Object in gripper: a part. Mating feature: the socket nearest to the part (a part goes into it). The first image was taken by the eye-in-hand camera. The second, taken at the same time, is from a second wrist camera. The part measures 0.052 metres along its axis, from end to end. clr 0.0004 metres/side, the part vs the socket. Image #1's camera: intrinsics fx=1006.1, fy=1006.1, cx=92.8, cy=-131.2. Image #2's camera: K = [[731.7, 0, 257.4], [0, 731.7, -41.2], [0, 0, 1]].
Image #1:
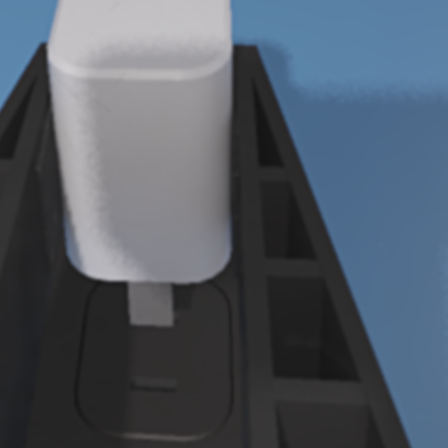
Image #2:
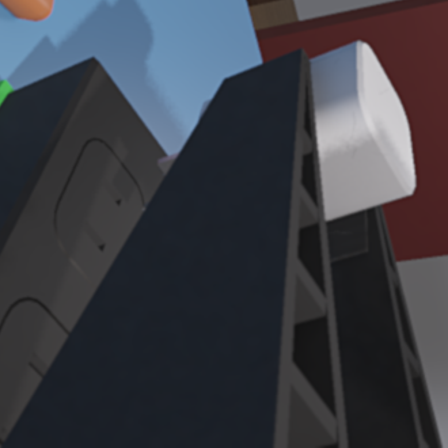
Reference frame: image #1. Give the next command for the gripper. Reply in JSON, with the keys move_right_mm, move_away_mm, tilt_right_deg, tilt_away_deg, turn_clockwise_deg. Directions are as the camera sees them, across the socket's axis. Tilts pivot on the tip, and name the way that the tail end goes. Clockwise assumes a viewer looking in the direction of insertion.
{"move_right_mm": -0.2, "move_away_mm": -0.3, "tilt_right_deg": 0, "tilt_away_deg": 0, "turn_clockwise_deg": 0}
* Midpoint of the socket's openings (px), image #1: (155, 349)
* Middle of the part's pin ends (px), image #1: (154, 288)
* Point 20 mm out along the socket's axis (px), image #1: (151, 260)
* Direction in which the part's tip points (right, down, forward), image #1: [0.06, 0.89, 0.44]
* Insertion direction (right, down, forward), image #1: [0.06, 0.89, 0.45]
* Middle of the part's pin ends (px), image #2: (157, 194)
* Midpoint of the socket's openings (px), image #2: (103, 213)
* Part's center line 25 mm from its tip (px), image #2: (262, 157)
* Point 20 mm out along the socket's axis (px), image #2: (182, 185)
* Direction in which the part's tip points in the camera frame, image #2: [-0.87, 0.39, 0.30]
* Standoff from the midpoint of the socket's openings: 13.7 mm
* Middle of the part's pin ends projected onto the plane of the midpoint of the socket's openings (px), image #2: (104, 212)
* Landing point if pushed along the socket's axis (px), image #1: (156, 347)
